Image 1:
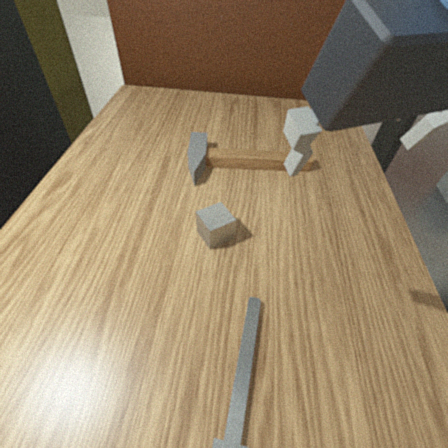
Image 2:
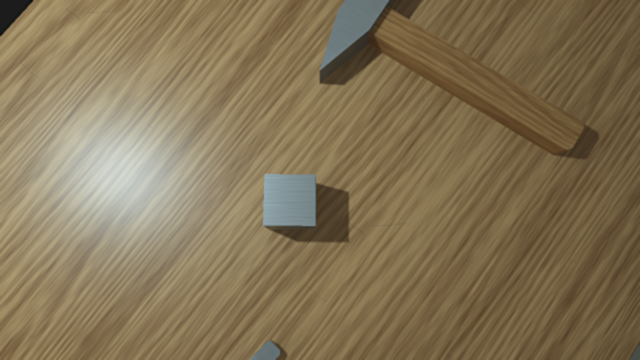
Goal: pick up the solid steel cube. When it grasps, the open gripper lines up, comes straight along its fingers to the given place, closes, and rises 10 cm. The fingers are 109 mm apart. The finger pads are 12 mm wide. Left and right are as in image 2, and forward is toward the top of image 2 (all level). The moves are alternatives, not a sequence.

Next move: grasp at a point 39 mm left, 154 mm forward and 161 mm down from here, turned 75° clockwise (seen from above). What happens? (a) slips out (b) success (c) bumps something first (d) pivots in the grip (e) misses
c

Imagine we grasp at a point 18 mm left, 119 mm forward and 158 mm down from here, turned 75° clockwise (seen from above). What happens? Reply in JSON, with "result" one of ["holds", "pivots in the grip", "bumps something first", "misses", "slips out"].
{"result": "misses"}

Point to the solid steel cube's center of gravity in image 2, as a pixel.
(290, 202)

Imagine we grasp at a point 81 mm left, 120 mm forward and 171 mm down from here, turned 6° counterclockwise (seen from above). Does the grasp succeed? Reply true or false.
true

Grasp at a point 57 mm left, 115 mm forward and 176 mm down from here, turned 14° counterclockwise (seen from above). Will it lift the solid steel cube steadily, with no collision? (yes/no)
yes

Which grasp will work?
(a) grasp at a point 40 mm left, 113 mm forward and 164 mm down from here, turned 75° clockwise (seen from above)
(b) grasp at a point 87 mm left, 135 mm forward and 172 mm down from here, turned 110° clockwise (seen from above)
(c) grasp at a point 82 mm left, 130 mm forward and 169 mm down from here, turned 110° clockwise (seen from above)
(a)

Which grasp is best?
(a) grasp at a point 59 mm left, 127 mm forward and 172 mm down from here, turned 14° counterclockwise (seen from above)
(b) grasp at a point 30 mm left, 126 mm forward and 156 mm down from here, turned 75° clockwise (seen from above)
(a)

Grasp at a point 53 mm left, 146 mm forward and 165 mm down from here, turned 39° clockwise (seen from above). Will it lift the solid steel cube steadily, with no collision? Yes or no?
No

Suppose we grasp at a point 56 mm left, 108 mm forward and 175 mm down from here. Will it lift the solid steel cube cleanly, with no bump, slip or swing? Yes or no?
Yes

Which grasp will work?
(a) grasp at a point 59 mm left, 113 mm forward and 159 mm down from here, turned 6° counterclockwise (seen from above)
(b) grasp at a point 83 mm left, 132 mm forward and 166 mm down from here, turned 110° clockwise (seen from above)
(a)
